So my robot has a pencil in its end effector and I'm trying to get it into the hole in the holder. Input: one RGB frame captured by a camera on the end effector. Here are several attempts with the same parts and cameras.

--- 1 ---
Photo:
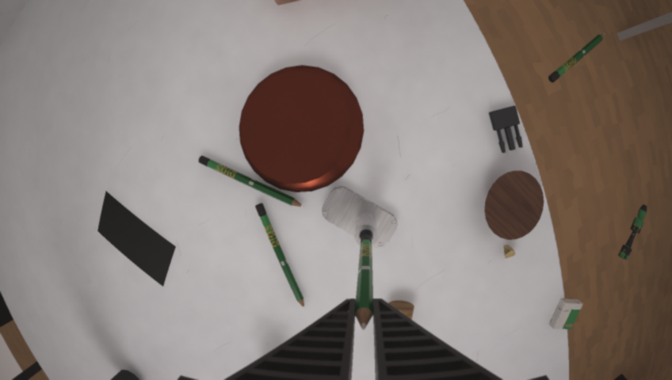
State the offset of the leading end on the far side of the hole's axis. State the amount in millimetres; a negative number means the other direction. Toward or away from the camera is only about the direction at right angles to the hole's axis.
0.7
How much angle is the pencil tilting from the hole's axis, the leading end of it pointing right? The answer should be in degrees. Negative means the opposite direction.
0
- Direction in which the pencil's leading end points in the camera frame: [0.10, -0.15, 0.98]

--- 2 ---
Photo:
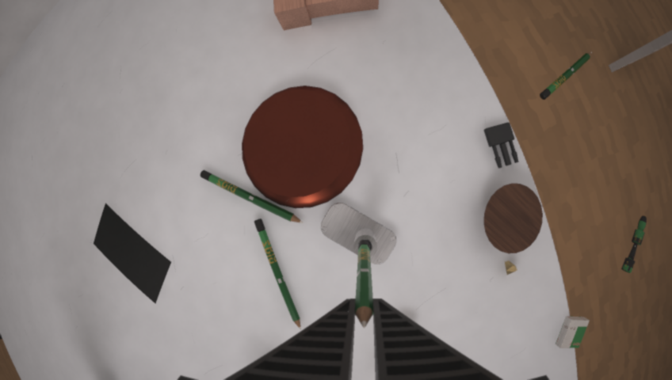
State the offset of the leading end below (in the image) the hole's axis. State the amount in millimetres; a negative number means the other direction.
-1.7
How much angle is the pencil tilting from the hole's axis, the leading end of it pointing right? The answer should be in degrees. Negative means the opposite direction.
-1
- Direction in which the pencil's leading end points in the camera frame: [0.09, -0.10, 0.99]

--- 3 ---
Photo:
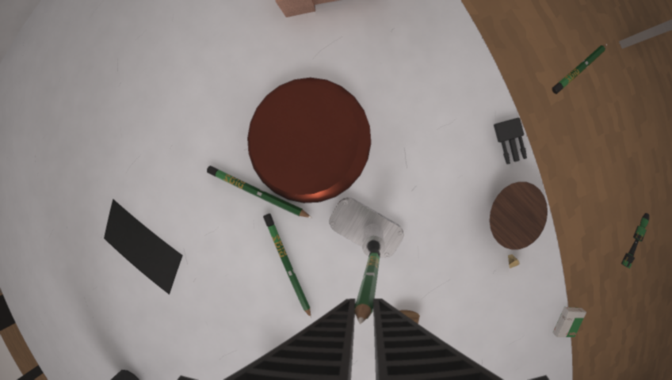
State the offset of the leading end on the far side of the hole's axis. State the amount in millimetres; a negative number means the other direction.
3.3
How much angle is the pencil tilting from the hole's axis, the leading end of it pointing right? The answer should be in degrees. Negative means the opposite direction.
3
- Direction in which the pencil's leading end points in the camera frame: [0.17, -0.03, 0.98]

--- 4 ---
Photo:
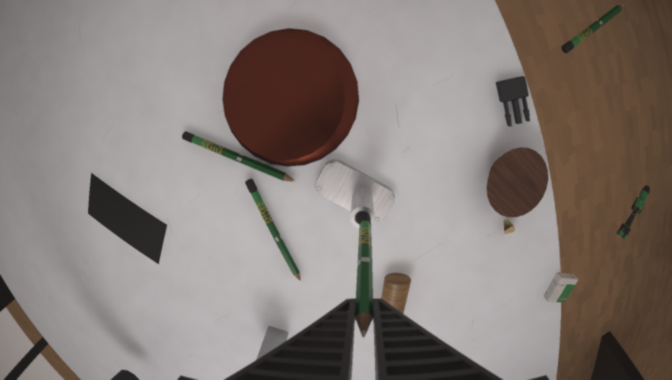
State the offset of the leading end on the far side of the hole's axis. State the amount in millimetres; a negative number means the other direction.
0.5
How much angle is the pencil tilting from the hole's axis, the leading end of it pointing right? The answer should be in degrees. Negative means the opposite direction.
1
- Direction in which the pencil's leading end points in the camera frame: [0.09, -0.32, 0.94]

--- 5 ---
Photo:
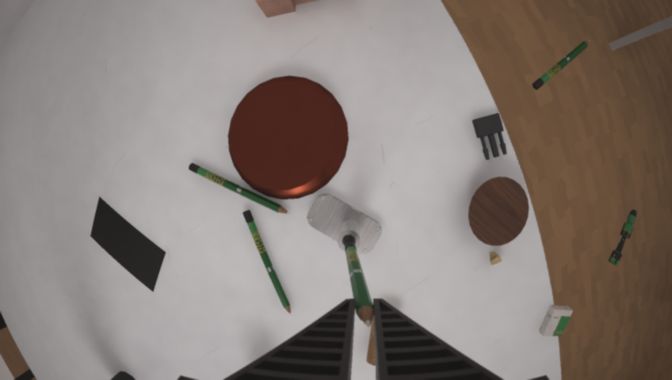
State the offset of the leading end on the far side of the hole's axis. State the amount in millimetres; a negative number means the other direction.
1.8
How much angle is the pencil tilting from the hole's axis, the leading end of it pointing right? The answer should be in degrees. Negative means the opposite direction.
-6
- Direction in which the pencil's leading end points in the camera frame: [-0.02, -0.09, 1.00]

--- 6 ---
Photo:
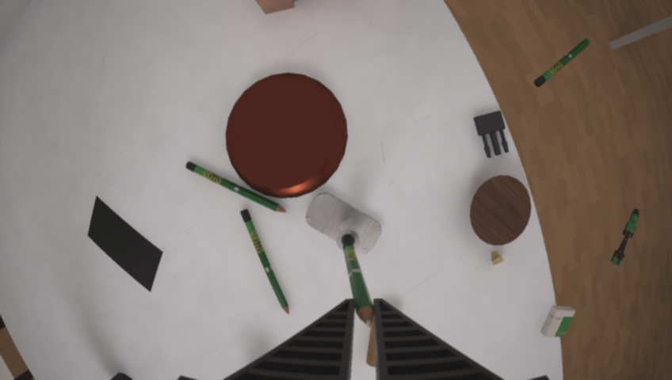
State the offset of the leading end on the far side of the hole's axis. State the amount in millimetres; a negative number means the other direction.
3.2
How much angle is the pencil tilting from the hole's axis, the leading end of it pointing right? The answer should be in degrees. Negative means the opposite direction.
-7
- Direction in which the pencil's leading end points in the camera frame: [-0.04, -0.09, 1.00]
